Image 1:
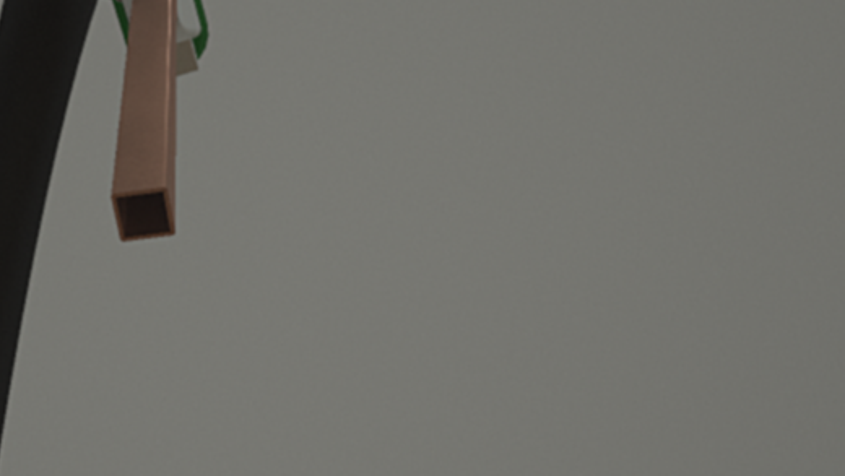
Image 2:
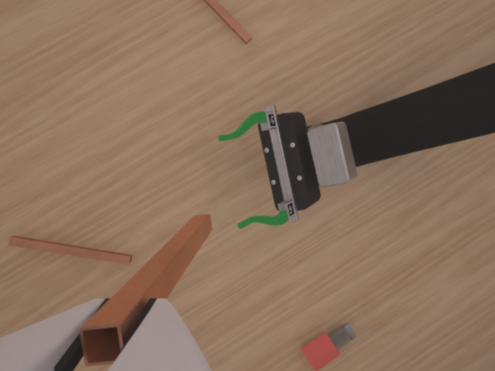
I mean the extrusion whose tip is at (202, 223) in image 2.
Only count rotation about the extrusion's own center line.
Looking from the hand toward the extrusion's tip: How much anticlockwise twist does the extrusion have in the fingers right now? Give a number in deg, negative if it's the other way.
+6
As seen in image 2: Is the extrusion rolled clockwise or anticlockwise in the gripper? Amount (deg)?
Anticlockwise, 6 deg
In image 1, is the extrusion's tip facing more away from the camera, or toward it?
Toward
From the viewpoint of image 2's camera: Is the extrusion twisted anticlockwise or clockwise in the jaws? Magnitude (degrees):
Anticlockwise, 6 deg
